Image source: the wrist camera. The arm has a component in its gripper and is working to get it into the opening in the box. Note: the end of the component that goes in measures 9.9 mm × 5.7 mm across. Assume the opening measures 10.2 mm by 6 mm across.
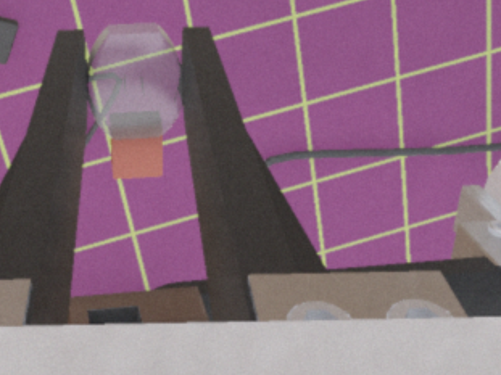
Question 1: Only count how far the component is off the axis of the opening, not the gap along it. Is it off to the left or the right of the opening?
right
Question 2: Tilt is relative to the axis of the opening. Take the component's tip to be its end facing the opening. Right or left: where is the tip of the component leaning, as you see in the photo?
right
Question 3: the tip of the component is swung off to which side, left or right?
right
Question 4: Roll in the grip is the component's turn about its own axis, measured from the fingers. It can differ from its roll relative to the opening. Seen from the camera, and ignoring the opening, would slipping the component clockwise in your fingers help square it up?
Yes
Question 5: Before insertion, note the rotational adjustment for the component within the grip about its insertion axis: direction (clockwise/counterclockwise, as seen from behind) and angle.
Clockwise, 4°
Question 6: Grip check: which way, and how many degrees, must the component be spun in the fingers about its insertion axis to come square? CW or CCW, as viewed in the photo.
CW 4°
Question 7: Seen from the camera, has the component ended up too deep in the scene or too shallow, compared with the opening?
Too deep
